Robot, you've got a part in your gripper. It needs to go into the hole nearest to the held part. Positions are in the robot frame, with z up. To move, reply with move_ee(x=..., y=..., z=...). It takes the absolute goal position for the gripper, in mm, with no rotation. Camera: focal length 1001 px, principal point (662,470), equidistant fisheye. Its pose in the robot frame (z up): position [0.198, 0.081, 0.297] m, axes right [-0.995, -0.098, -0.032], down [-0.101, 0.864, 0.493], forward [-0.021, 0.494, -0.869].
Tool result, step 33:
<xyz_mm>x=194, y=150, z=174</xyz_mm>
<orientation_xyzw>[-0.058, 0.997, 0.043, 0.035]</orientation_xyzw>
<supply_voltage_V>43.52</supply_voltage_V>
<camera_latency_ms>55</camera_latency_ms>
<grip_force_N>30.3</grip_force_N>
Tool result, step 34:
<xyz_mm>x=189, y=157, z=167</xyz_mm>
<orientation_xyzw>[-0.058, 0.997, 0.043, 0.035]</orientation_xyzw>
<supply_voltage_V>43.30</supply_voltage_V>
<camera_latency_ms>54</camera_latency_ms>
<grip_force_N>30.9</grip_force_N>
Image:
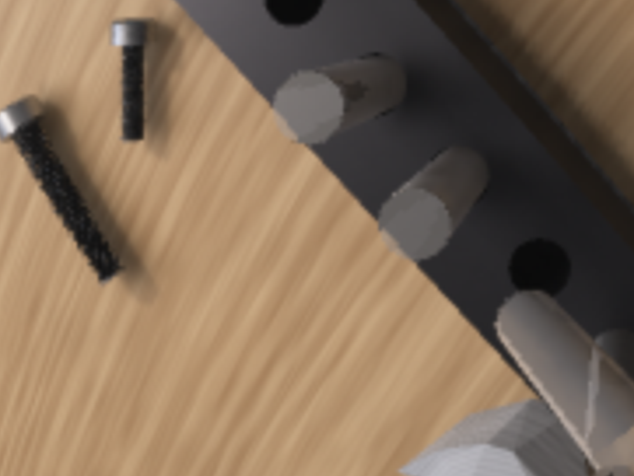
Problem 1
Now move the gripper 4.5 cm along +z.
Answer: move_ee(x=189, y=157, z=212)

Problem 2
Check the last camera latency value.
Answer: 54 ms
